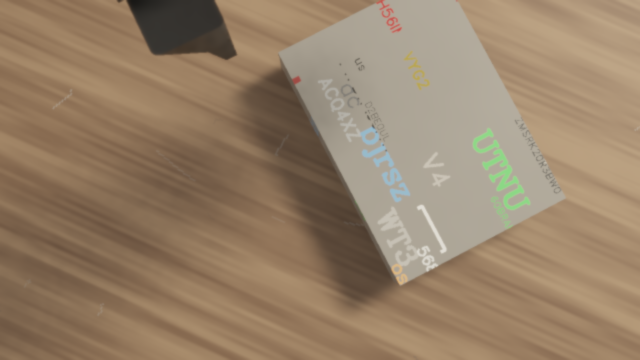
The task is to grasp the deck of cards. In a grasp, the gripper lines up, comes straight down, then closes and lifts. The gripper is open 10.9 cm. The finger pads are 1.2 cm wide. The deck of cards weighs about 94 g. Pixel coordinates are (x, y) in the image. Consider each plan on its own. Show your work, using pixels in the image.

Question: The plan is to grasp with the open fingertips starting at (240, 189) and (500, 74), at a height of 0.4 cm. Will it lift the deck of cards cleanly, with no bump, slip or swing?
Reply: Way in: clear.
The fingers overlap it by 1.5 cm from their tips.
Width at the pads: 6.7 cm
Once gripped, the pads press on it head-on.
Weight: about 94 g
Center of mass: (416, 128), 0.7 cm horizontally from the middle of where it's gripped
The pads can hold that.
Answer: Yes

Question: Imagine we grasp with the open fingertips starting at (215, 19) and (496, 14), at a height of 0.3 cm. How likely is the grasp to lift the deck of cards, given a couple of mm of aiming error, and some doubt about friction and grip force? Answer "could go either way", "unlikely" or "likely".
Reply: Way in: clear.
The fingers overlap it by 1.6 cm from their tips.
They meet a corner or a slope.
That's too steep for friction to hold.
Answer: unlikely

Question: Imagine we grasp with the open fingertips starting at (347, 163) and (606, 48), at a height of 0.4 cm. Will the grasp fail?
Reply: Way in: a finger hits the deck of cards at (338, 150).
Answer: Yes.

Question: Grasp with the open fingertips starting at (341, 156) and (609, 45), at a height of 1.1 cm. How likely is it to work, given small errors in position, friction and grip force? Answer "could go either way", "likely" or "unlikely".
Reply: Way in: a finger hits the deck of cards at (330, 144).
Answer: unlikely

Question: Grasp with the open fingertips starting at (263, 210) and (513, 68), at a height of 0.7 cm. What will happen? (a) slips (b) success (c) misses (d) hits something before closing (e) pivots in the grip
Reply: Way in: clear.
The fingers overlap it by 1.2 cm from their tips.
Width at the pads: 6.6 cm
Once gripped, the pads press on it head-on.
Weight: about 94 g
Center of mass: (416, 128), 0.2 cm horizontally from the middle of where it's gripped
The pads can hold that.
Answer: b

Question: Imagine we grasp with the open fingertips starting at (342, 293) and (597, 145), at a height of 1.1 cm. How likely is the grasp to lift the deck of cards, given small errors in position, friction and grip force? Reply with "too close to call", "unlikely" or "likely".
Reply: Way in: clear.
The fingers overlap it by 0.7 cm from their tips.
Width at the pads: 6.6 cm
Once gripped, the pads press on it head-on.
Weight: about 94 g
Center of mass: (416, 128), 3.9 cm horizontally from the middle of where it's gripped
The pads can hold that.
Answer: likely
